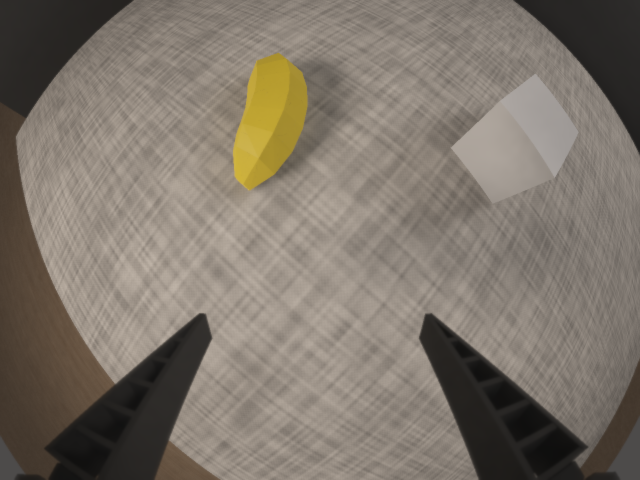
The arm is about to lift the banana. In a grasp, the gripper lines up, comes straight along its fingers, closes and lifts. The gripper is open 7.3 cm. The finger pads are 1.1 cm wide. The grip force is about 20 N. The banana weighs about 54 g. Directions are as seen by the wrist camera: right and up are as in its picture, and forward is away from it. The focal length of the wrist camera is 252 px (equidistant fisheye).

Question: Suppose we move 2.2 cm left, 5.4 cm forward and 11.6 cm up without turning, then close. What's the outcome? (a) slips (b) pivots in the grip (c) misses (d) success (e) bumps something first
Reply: d
